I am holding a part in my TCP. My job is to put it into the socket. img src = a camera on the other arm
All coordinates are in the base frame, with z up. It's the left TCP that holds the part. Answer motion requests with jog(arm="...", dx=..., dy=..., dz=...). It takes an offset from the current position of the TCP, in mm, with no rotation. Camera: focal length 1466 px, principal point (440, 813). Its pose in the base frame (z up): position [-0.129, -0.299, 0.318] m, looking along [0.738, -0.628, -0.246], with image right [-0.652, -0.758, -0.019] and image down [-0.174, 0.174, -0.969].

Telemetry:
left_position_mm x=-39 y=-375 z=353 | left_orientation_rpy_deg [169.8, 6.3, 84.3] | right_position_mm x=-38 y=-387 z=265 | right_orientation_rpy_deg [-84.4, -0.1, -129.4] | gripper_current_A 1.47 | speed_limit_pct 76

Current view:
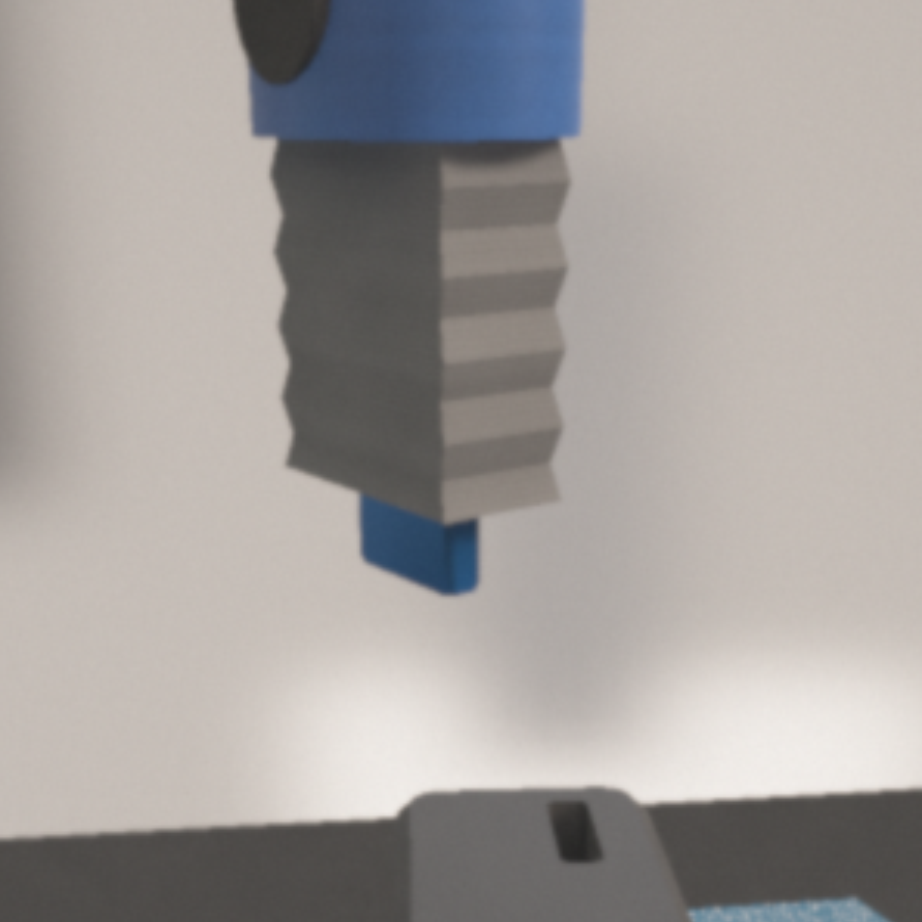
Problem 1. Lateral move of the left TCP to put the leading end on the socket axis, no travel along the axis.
jog(arm="left", dx=-8, dy=-11, dz=0)
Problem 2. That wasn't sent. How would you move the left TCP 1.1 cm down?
jog(arm="left", dx=0, dy=0, dz=-11)
